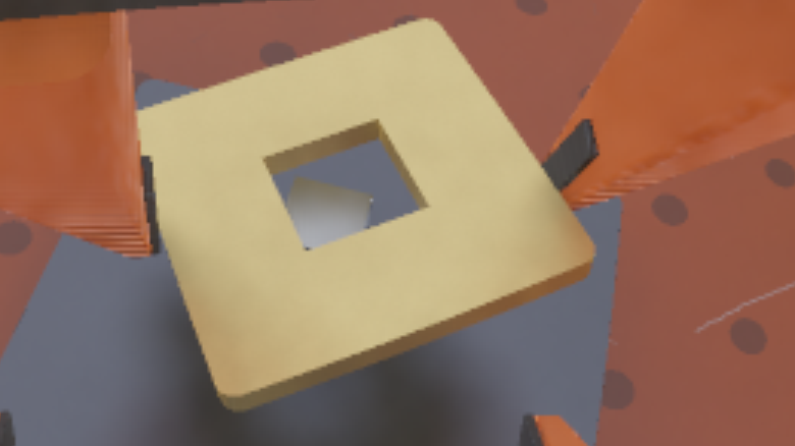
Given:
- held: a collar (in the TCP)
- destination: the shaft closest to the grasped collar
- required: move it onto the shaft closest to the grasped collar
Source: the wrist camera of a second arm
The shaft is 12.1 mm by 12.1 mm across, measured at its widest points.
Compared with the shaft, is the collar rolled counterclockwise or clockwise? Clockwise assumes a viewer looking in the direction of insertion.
counterclockwise
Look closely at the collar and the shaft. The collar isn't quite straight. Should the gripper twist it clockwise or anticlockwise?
clockwise
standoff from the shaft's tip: 8.1 mm
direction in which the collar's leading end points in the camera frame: [0.12, 0.68, 0.73]
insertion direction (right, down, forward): [-0.03, 0.65, 0.76]
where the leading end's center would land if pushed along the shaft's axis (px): x=340, y=234
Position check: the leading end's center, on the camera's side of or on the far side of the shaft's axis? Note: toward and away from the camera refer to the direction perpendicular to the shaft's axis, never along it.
camera's side
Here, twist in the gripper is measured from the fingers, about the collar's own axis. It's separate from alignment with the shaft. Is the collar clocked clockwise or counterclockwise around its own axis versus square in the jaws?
counterclockwise
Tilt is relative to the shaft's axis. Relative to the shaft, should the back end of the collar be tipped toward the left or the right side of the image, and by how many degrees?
Toward the right side, 8.8 degrees
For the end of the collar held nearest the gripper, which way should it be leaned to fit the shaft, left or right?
right
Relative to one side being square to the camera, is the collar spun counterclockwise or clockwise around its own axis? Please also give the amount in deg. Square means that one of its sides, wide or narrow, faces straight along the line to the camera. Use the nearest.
counterclockwise, 17.3 deg
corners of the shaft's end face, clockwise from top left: x=295, y=175, x=373, y=195, x=354, y=259, x=273, y=238
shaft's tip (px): x=324, y=216
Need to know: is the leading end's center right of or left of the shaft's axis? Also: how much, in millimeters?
right, 2.7 mm
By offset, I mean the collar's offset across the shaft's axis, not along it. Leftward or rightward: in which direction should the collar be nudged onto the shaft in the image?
Leftward
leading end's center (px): x=345, y=201
